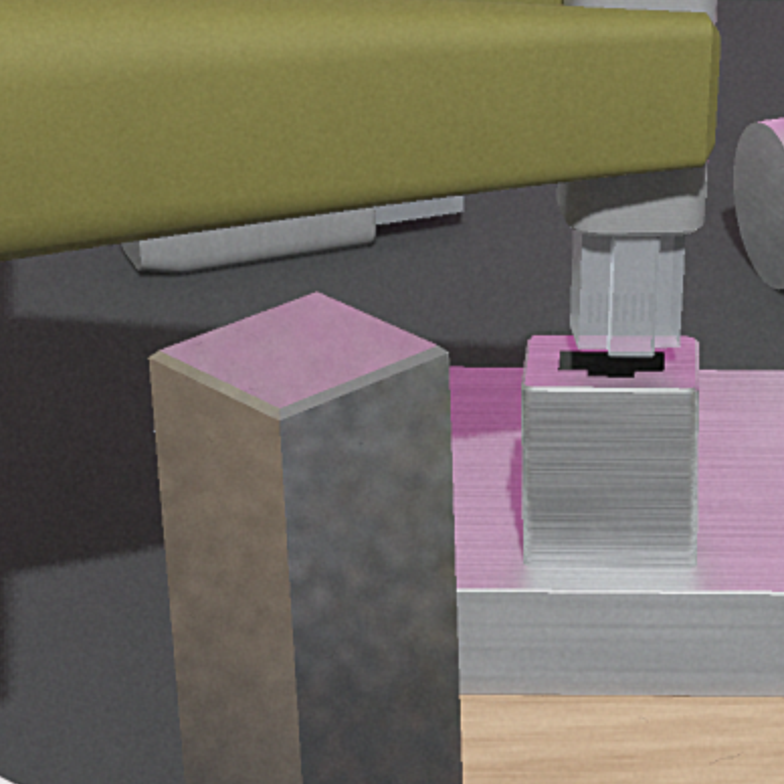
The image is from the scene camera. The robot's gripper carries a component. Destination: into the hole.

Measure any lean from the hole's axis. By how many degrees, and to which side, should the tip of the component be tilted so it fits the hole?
2° to the right
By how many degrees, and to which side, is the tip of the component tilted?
2° to the left
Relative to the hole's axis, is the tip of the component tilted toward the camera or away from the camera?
away
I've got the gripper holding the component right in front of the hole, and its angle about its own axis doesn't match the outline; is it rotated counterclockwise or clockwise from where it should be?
It's rotated 10° counterclockwise from where it should be.
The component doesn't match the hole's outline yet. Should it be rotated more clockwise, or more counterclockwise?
It should be rotated more clockwise.
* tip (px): (624, 337)
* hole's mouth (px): (611, 361)
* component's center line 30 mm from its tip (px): (635, 85)
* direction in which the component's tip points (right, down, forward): [-0.07, 0.87, 0.50]
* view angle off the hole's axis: 71 degrees
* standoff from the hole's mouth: 2.8 mm
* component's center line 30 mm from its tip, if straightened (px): (624, 77)
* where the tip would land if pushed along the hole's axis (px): (624, 361)
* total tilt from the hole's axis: 6 degrees
